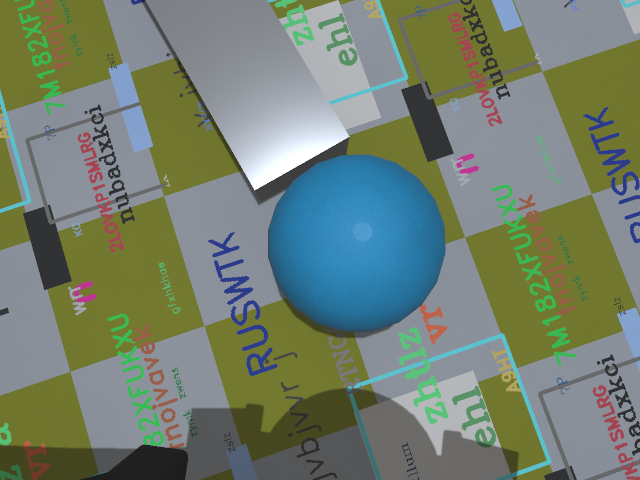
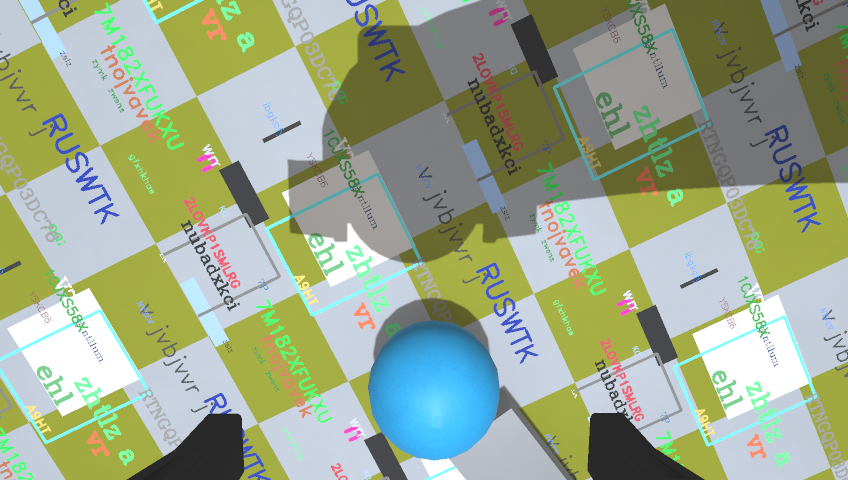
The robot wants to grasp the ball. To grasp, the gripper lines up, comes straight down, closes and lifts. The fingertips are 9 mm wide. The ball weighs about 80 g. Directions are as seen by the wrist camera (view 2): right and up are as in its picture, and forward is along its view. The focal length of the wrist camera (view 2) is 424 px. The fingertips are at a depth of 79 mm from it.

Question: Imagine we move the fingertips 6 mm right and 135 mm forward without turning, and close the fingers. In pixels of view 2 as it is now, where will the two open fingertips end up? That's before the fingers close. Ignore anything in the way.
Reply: [369, 315] and [496, 315]

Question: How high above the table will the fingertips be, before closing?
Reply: 21 mm

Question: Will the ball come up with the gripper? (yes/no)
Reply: no
